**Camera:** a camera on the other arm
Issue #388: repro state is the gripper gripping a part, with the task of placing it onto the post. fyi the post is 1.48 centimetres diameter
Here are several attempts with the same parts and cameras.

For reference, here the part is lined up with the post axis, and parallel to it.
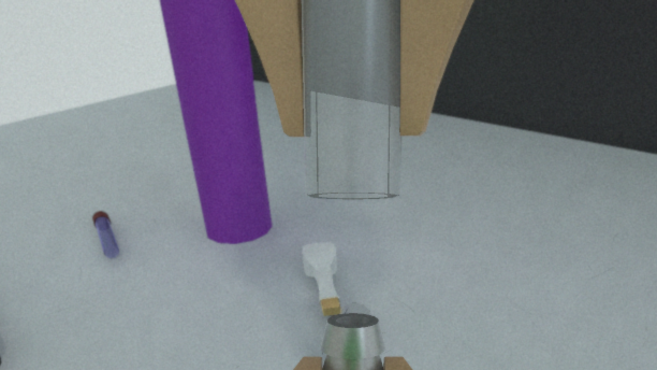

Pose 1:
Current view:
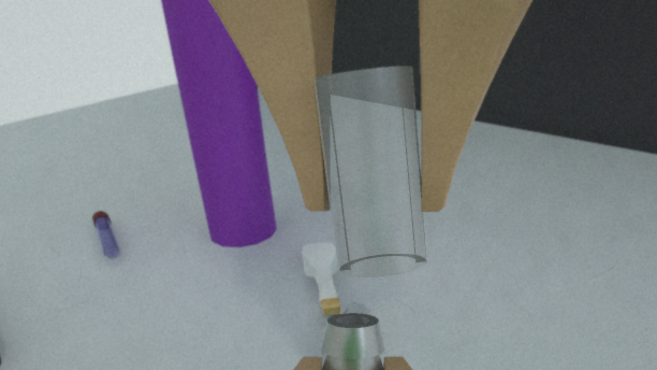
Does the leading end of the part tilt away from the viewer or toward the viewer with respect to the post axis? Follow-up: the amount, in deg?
3° away
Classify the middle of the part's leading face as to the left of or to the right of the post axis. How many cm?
0.7 cm right
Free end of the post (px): (353, 320)
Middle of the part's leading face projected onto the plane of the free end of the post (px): (381, 315)

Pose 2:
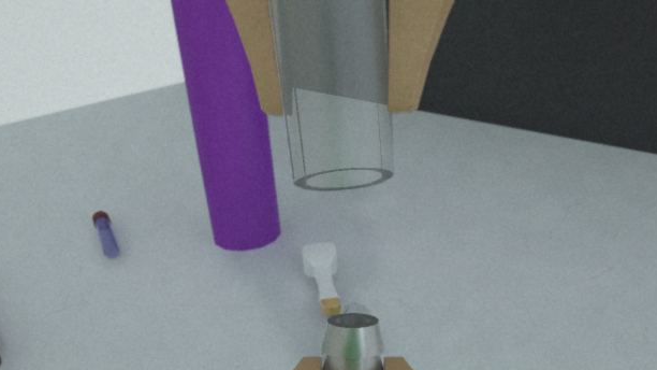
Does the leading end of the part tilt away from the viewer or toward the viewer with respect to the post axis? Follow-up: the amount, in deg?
10° away
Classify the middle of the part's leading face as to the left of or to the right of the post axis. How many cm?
0.2 cm left
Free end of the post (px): (353, 320)
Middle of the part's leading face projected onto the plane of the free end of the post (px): (344, 331)

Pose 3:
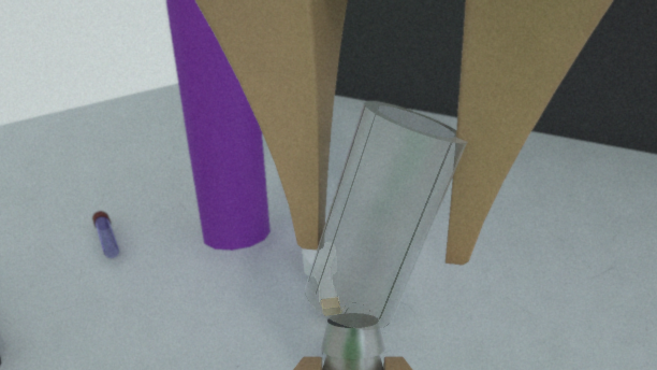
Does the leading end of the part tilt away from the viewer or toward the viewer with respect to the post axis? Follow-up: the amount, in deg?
15° away
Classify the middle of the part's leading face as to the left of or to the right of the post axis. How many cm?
0.1 cm left
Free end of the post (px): (353, 320)
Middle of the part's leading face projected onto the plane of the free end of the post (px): (349, 324)

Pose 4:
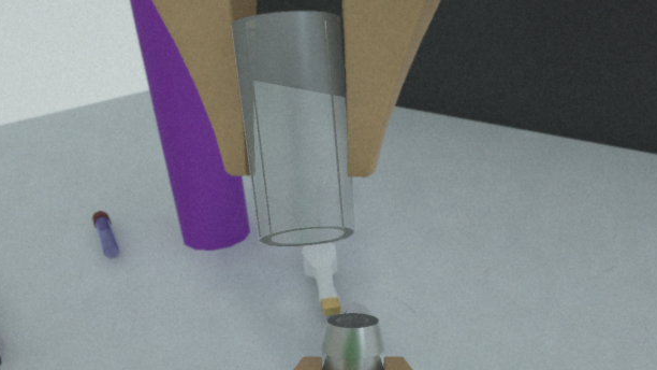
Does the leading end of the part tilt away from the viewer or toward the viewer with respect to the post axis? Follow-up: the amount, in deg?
3° away
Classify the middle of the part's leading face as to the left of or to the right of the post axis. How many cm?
1.0 cm left
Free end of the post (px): (353, 320)
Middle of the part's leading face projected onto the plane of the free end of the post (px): (309, 327)

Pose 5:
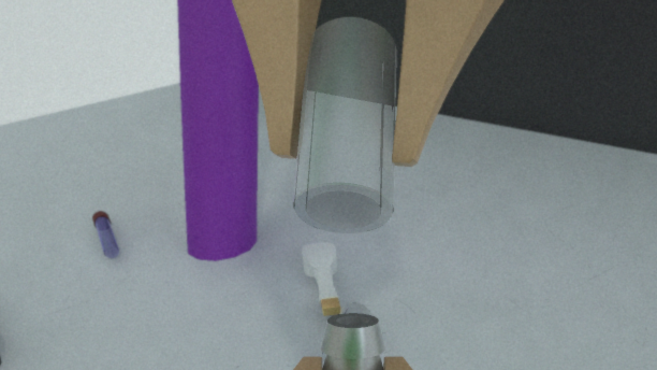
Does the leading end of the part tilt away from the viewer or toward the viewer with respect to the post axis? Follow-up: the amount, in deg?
35° toward
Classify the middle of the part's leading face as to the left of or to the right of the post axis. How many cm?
0.2 cm left
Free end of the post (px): (353, 320)
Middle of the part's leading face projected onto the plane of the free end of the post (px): (343, 330)

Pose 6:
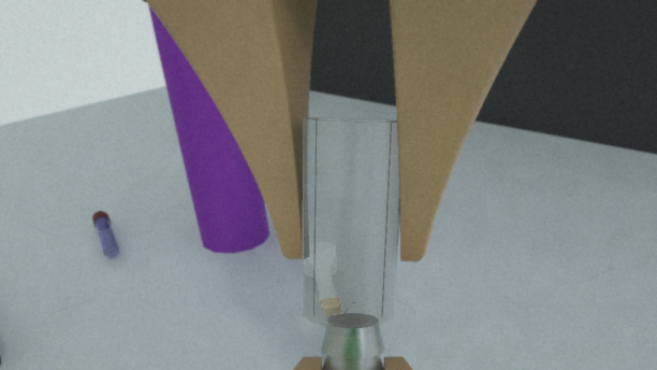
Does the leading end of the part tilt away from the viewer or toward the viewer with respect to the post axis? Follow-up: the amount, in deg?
1° away
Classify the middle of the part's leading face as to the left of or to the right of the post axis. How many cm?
0.1 cm left
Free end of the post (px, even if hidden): (353, 320)
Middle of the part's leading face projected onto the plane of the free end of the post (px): (348, 324)

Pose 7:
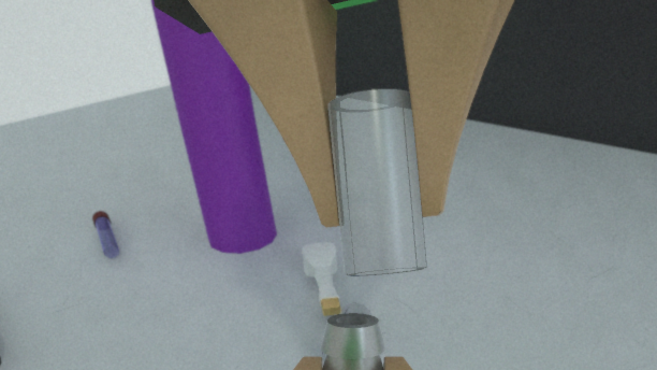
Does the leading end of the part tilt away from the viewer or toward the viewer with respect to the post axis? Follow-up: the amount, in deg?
9° toward
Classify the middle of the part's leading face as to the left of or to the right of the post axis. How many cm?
0.8 cm right
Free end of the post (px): (353, 320)
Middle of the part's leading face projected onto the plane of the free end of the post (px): (385, 305)
